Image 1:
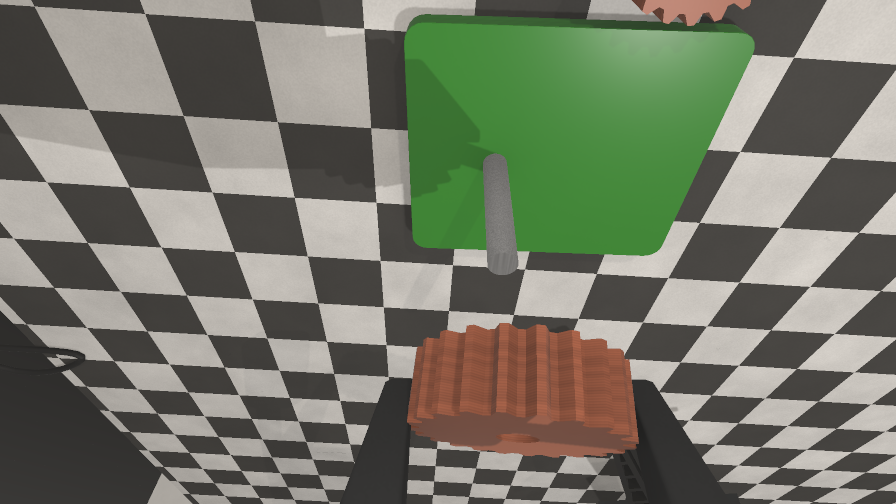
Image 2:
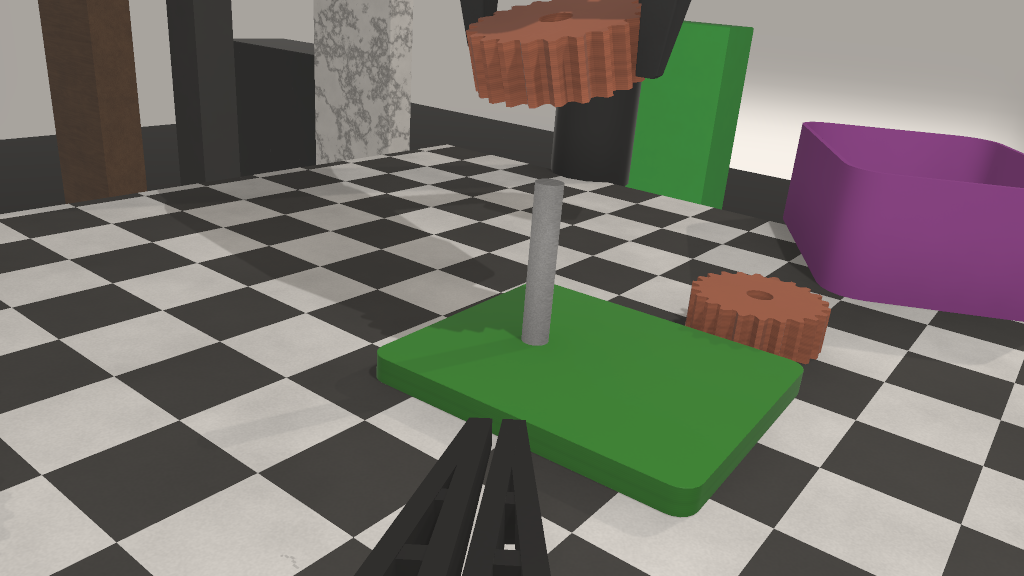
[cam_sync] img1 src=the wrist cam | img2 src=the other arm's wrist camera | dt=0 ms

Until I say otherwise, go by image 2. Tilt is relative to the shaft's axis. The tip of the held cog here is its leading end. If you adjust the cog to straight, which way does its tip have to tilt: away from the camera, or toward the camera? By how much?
Toward the camera, 11 degrees

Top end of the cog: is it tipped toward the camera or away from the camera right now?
toward

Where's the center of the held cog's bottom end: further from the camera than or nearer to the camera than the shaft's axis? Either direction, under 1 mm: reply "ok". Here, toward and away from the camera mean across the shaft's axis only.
Nearer

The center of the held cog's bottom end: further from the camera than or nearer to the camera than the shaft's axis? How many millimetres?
4 mm nearer

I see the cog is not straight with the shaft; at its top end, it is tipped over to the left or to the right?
It is tipped to the left.

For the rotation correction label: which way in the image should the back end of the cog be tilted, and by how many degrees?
Right, 11°

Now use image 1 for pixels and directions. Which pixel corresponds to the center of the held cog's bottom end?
(518, 363)

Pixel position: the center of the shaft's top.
(502, 264)

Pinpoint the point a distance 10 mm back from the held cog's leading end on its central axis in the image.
(518, 403)

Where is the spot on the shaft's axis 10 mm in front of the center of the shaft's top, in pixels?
(504, 288)

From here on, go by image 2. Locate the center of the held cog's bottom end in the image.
(561, 77)

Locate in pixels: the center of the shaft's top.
(549, 182)

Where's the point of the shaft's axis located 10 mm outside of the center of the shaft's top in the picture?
(552, 151)

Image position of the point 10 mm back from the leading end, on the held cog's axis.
(558, 45)

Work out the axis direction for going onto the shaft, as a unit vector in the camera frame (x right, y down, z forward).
[-0.07, 0.93, 0.36]

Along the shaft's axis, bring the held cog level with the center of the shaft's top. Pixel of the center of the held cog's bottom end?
(551, 184)

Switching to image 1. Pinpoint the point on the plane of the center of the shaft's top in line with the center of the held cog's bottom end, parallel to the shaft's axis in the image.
(509, 270)

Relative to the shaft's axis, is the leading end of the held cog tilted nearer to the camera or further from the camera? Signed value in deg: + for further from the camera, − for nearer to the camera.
-14

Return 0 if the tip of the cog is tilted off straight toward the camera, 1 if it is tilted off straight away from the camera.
0
